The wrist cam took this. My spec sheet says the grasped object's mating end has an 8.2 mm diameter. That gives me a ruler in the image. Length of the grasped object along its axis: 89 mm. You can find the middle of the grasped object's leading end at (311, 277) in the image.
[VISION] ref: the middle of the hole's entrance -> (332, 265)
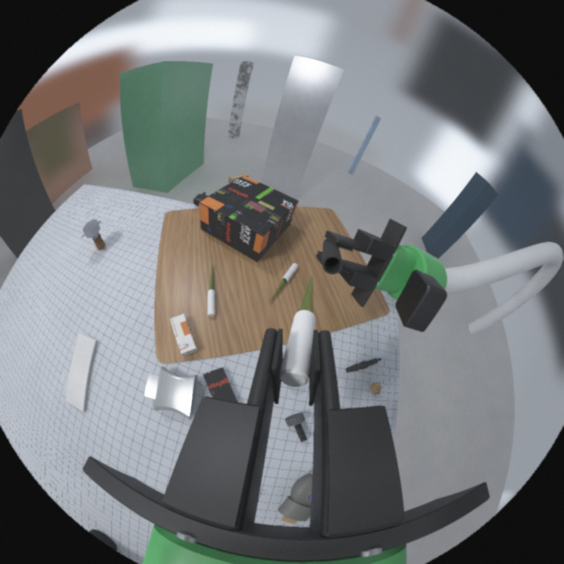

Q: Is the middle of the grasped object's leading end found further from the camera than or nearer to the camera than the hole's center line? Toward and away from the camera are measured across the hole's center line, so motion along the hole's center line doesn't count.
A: further

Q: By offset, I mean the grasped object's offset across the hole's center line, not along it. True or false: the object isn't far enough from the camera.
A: False

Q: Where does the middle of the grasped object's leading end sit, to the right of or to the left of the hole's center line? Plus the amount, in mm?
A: 14.7 mm left
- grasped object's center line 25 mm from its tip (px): (309, 293)
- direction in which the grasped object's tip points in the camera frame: [0.20, -0.44, 0.88]
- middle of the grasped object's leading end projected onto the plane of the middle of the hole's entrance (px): (311, 276)
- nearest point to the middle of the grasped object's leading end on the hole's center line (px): (332, 265)
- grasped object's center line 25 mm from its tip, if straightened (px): (309, 293)
